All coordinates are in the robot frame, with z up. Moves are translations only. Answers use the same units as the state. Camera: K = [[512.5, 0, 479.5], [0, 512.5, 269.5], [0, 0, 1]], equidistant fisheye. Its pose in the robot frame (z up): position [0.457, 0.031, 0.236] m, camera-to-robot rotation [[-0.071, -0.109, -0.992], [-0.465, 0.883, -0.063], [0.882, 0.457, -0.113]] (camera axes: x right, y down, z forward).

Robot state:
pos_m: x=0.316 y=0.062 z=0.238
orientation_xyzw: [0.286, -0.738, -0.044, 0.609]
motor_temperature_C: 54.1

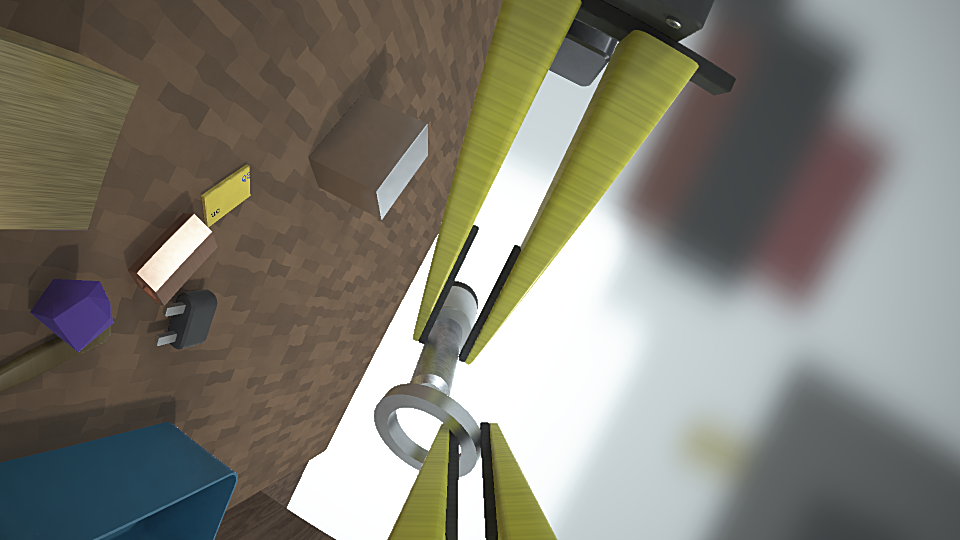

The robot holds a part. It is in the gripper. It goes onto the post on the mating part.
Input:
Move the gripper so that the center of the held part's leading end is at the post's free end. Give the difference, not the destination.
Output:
x=-0.006 y=-0.006 z=-0.006
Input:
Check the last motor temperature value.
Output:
54.1 C
